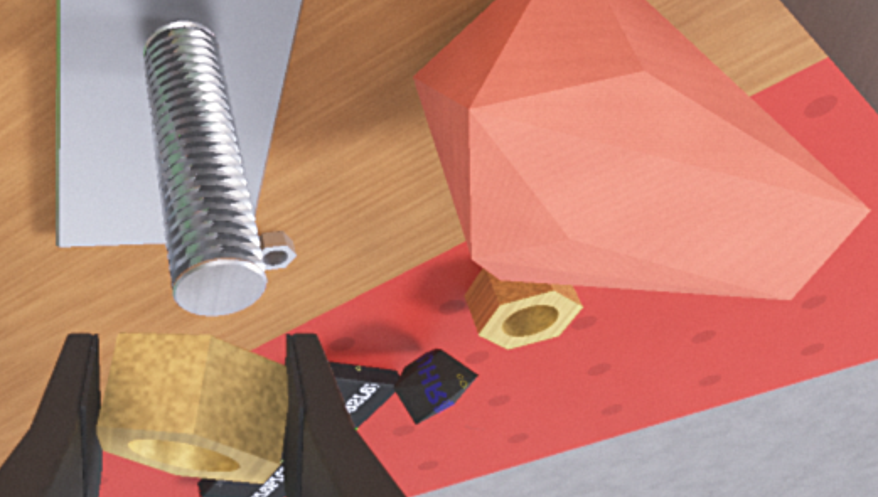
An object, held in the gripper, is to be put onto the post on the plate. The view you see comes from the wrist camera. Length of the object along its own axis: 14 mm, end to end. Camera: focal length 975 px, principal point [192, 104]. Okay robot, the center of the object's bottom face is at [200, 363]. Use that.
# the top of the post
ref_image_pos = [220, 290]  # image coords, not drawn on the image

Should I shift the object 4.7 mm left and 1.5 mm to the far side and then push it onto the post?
Not yet. That move goes the wrong way. Tilt the object's rear end 18.1 degrees right and 12.0 degrees to the near side, pivoting on its leading end. Move the object 4.7 mm right and 1.5 mm to the far side. Then guide it straight on.
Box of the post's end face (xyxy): [175, 263, 264, 315]
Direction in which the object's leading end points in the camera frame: [0.18, -0.84, 0.51]
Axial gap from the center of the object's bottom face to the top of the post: 13.3 mm
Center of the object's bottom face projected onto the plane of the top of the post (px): [190, 290]
